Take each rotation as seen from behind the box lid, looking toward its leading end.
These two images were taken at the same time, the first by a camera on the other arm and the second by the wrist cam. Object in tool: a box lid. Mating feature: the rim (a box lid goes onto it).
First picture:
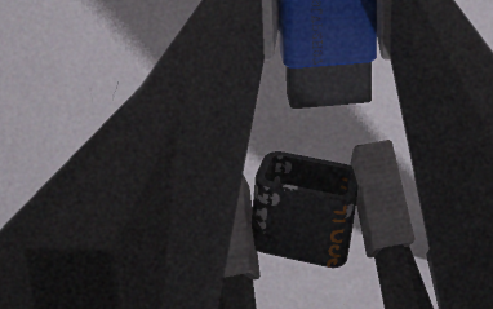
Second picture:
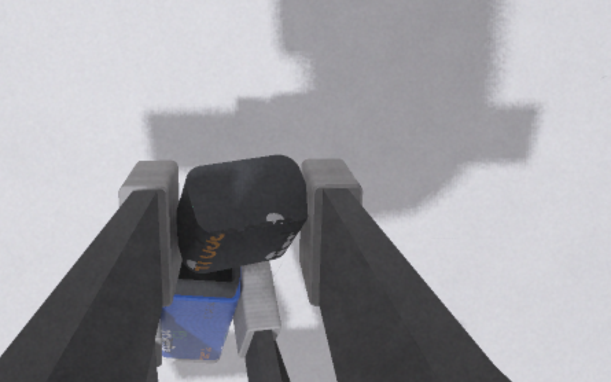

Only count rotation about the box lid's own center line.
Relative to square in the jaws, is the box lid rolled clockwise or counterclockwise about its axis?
counterclockwise
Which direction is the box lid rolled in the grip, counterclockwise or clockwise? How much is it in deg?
counterclockwise, 17 deg
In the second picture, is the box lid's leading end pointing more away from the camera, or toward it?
away
